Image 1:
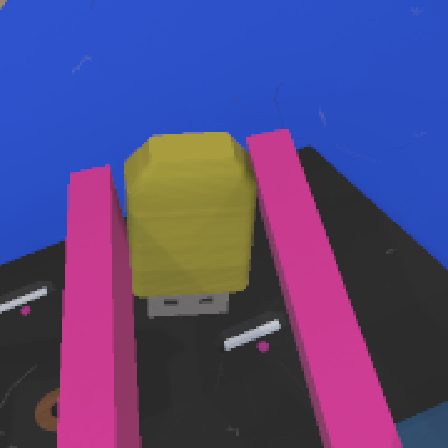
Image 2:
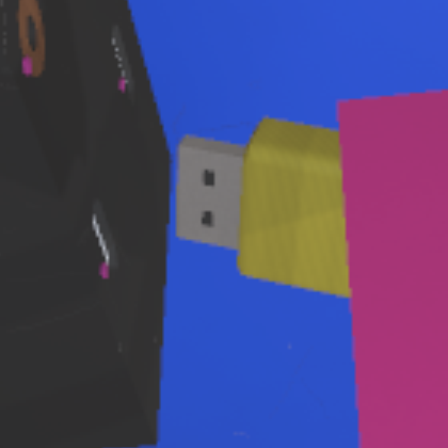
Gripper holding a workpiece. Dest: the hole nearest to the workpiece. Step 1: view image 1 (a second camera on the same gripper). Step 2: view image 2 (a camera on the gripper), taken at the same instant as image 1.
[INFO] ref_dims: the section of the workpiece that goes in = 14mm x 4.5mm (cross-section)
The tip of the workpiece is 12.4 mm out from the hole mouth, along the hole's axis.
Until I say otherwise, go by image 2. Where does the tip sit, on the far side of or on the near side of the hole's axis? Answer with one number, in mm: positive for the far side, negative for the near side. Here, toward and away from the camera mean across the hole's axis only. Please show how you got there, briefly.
Image 2: tip at (181, 182), hole at (105, 238)
Image 1: tip at (186, 304), hole at (250, 329)
Let g be the gap along the axis, d the offset away from image 2's camera, and s the offset downward in image 2
s ≈ -6.3 mm
In image 2 it looks 10.1 mm out along the axis: 0.98 g + 0.22 d = 10.1
In image 1 it looks -10.3 mm across the axis (right is positive): 0.55 d + 0.84 s = -10.3
Solving: g = 12.4 mm, d = -9.1 mm
Final answer: -9.1

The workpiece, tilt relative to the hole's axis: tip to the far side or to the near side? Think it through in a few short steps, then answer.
If it were straight, the workpiece would be seen about 81° from end-on
It's seen about 75° from end-on
Its tail end leans 81 - 75 = 6° to the near side, so its tip points to the far side
Final answer: Far side

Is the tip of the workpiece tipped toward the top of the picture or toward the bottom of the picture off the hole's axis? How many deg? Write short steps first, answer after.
Tip at (181, 182)
20 mm back along its center line: (333, 212)
If it were straight, that would be at (337, 167)
The difference has a component of 45.1 px toward the bottom of the picture
At about 7.97 px/mm, that's 45.1 / 7.97 = 5.7 mm
Its tail end leans asin(5.7 / 20) = 17° that way, so its tip points toward the top of the picture
Final answer: 17° up

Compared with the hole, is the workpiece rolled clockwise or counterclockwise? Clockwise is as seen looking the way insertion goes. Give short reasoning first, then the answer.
Across its tip, its midline runs from (180, 227) to (182, 136)
Matched to the hole, that would run from (185, 216) to (177, 146)
So it's rolled about 17° clockwise
Final answer: Clockwise

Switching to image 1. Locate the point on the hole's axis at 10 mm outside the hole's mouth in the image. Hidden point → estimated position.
(242, 289)

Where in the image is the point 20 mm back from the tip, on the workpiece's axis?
(188, 233)

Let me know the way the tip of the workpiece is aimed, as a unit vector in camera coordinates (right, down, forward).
[0.05, 0.75, 0.66]

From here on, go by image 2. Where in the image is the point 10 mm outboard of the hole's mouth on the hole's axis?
(178, 231)

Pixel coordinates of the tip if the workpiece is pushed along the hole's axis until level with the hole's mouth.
(86, 192)

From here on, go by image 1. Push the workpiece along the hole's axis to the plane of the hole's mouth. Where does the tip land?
(199, 355)
